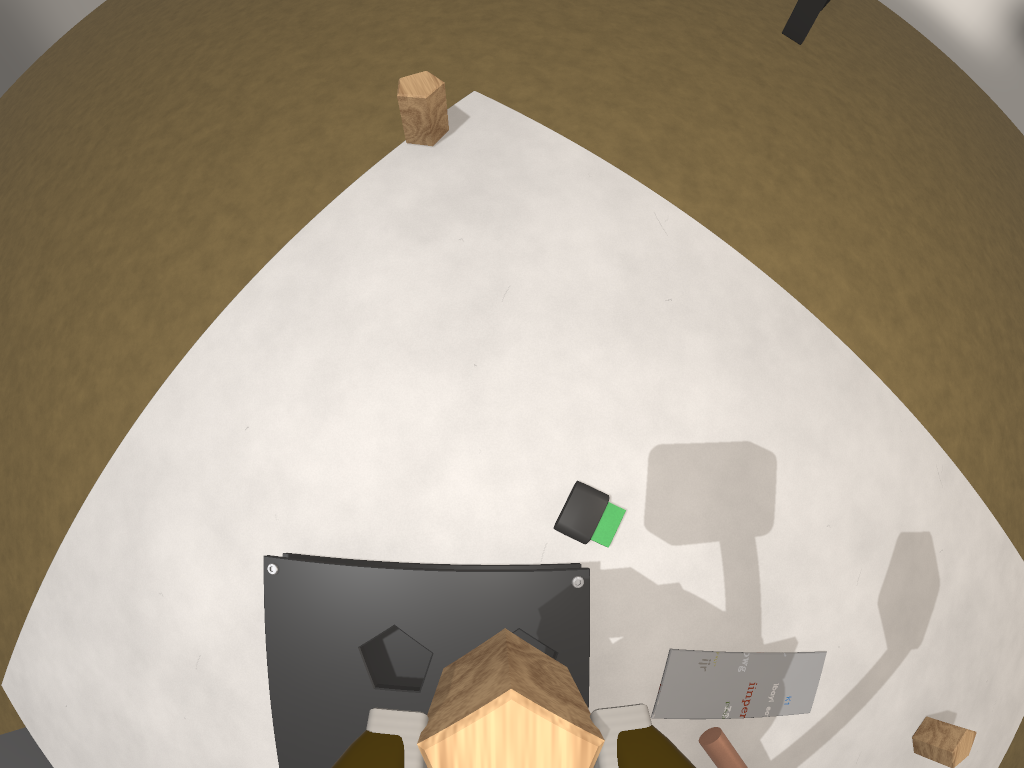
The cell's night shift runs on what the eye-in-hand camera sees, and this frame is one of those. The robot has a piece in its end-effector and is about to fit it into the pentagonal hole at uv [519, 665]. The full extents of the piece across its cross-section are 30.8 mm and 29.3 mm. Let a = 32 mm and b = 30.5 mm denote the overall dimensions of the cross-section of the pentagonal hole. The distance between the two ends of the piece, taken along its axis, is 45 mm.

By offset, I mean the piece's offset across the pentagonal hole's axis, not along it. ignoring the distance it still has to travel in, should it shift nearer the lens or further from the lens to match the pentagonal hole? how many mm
further from the lens, 22.5 mm
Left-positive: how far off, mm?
5.1 mm
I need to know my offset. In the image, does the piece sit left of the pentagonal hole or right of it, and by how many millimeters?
Left of it, 5.1 mm
